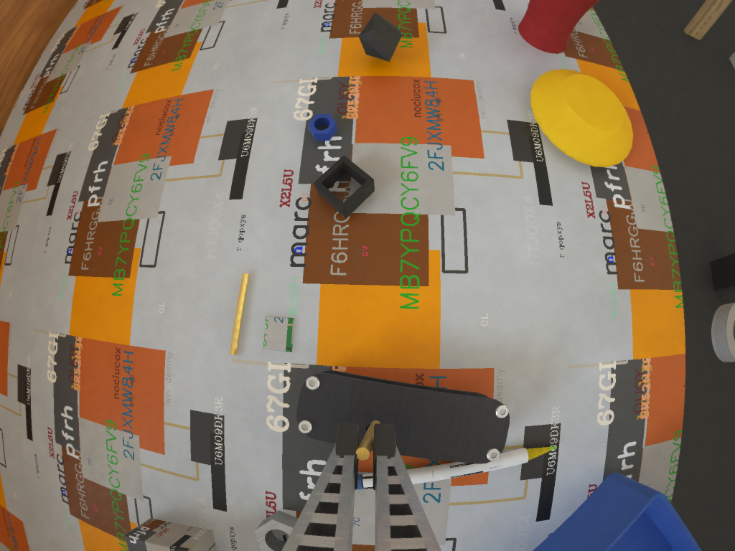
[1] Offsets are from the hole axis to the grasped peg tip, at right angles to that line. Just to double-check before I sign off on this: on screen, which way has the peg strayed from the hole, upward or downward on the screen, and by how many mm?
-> Upward, 4.9 mm
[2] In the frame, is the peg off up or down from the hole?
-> up
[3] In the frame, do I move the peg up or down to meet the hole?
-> down
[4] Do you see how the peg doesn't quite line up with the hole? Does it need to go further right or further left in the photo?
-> It needs to go further left.
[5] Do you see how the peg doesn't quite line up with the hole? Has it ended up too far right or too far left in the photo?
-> It's ended up too far right.
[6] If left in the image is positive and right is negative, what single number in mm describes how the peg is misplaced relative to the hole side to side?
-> -2.8 mm
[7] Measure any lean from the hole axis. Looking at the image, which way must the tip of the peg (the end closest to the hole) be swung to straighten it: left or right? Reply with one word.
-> left
